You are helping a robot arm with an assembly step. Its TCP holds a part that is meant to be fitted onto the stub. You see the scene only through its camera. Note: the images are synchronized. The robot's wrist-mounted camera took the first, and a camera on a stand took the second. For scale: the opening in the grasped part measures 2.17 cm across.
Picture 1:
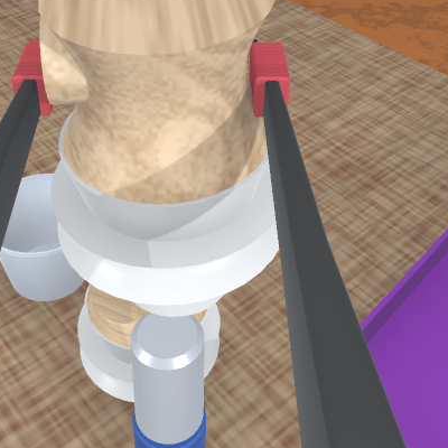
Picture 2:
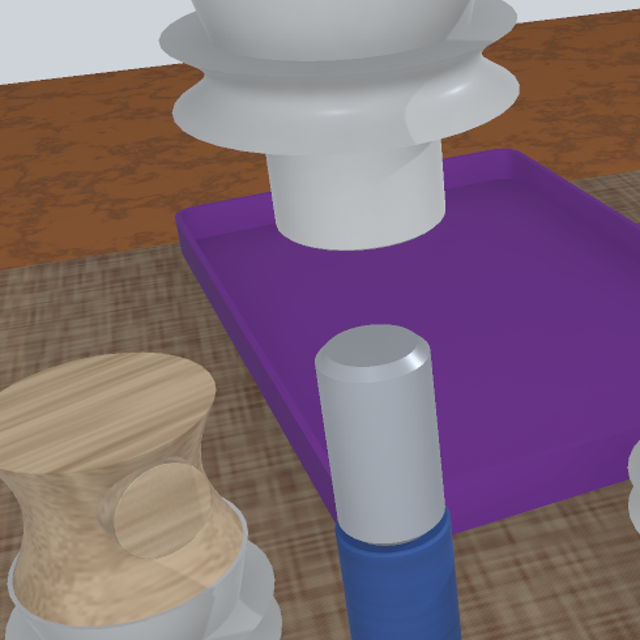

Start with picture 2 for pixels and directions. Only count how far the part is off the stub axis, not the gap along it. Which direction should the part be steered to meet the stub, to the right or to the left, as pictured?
It should be steered to the left.

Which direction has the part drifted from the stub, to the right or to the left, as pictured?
It has drifted to the right.

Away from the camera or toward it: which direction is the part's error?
Away from the camera.

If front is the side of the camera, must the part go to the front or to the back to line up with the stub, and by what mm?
To the front, 3 mm.

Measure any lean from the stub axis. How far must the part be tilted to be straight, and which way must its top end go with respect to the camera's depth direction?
3 degrees, top end away from the camera
